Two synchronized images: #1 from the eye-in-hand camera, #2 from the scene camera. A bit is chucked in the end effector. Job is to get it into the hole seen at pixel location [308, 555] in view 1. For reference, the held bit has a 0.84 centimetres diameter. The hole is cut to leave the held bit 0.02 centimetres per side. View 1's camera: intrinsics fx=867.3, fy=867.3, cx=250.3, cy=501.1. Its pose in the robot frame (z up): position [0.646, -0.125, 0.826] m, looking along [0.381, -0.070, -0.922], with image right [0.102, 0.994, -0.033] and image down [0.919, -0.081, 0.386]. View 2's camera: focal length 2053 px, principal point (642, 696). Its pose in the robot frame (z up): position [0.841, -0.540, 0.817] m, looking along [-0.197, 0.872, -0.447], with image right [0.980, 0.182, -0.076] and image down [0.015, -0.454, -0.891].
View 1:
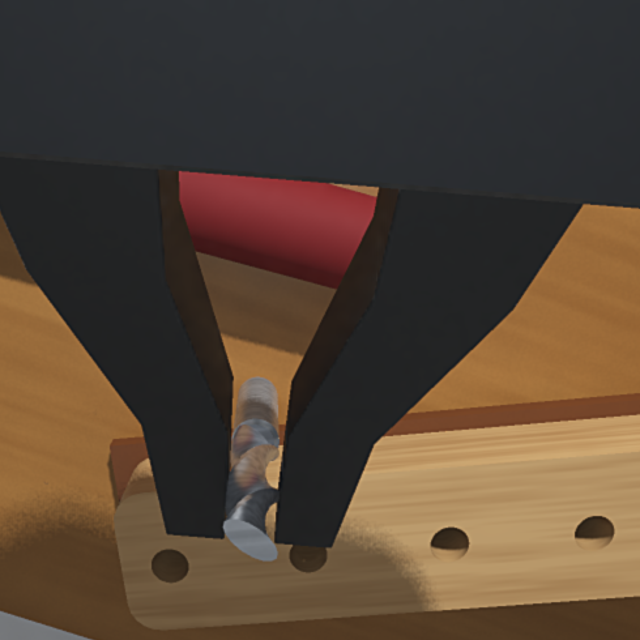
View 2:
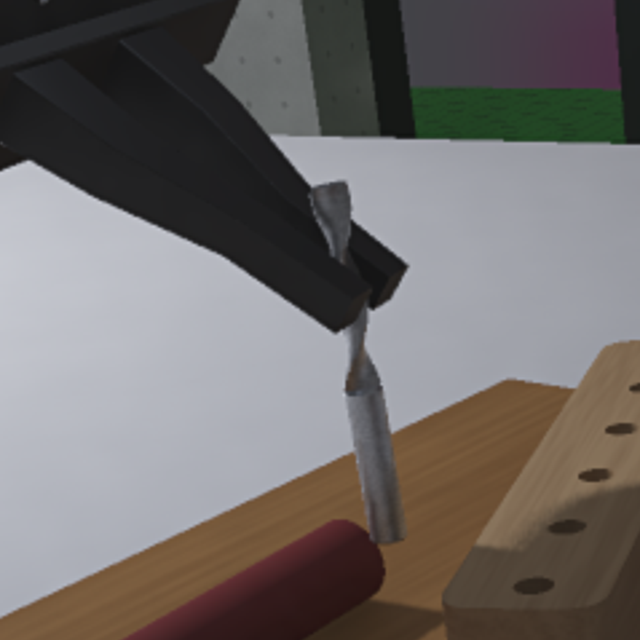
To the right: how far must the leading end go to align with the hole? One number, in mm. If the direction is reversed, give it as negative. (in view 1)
11.0
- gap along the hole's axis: 0.3 mm
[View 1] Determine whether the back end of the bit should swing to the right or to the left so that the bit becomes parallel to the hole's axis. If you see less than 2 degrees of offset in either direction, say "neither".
neither
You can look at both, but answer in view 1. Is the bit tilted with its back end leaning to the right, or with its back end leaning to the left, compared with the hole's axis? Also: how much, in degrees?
1 degree right
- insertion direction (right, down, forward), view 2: [0.08, 0.89, 0.45]
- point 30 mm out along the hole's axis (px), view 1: (312, 622)
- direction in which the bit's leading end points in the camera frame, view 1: [0.02, -0.35, 0.94]
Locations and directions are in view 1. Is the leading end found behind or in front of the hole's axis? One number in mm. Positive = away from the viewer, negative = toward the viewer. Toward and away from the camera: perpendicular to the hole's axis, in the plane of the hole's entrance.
-38.1
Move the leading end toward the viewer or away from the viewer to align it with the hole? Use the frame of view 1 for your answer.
away
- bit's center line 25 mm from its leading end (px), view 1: (256, 427)
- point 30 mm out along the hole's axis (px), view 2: (554, 398)
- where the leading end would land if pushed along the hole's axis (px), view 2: (389, 540)
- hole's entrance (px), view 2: (567, 527)
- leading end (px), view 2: (389, 539)
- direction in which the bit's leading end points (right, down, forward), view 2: [0.11, 0.90, 0.42]
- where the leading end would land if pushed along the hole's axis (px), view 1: (257, 395)
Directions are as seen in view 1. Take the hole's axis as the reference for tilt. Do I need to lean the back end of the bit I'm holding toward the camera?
No.
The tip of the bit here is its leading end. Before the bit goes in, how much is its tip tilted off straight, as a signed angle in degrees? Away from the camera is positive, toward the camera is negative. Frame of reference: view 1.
+2°
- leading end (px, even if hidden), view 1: (257, 395)
